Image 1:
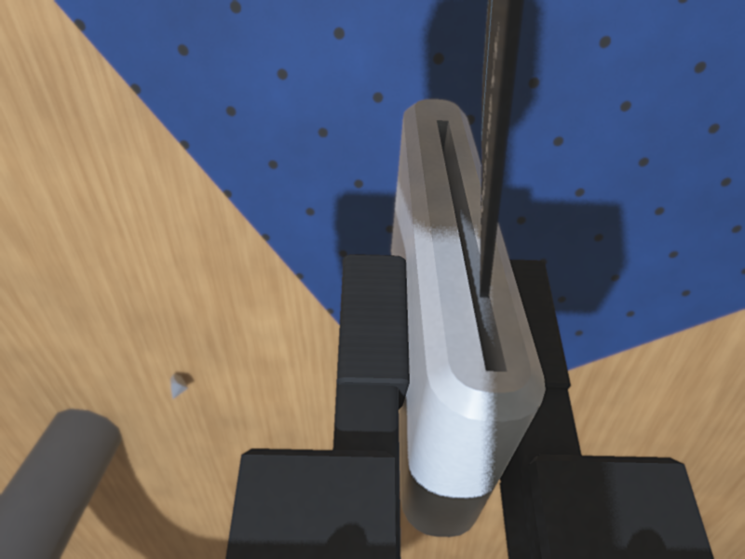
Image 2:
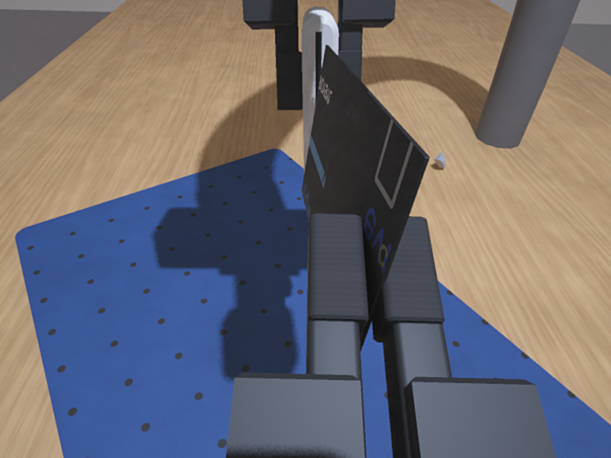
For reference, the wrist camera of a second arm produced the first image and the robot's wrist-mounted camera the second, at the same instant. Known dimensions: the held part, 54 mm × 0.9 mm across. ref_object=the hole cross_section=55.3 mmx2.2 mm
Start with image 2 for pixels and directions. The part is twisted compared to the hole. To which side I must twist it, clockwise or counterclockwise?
Counterclockwise

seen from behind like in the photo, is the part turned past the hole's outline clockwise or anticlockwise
clockwise

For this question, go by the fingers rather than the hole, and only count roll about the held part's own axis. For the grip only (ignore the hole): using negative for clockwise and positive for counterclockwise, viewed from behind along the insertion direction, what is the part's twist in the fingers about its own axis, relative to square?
-7°

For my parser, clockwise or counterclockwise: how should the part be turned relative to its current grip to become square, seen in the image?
counterclockwise

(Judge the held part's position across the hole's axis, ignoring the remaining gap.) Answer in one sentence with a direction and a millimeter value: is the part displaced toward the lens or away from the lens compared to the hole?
It is displaced 2 mm away from the lens.

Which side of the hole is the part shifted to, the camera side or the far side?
The far side, 2 mm.

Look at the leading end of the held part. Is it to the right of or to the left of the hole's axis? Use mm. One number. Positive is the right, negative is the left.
-2

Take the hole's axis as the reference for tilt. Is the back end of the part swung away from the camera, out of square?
Yes

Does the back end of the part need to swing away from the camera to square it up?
No

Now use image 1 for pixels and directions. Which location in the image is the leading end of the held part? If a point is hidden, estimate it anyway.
[484, 155]

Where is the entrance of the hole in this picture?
[461, 210]

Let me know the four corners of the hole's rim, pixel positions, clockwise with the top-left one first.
[436, 120], [448, 121], [507, 370], [485, 370]

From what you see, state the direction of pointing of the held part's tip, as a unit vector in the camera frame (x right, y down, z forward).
[0.09, 0.72, 0.69]

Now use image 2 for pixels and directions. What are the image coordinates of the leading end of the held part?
[313, 125]

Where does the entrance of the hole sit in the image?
[318, 113]

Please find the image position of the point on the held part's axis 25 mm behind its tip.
[324, 154]

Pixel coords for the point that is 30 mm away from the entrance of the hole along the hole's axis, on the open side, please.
[320, 144]

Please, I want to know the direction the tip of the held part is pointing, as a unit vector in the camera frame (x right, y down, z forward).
[-0.13, -0.57, 0.81]

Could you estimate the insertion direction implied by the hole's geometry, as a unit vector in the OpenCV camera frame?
[0.00, -0.56, 0.83]

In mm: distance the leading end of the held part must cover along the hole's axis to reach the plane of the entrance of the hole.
8 mm

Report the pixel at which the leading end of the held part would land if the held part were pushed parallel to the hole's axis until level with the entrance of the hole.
[312, 118]

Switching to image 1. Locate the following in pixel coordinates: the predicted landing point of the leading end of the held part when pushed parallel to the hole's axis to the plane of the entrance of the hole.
[473, 203]
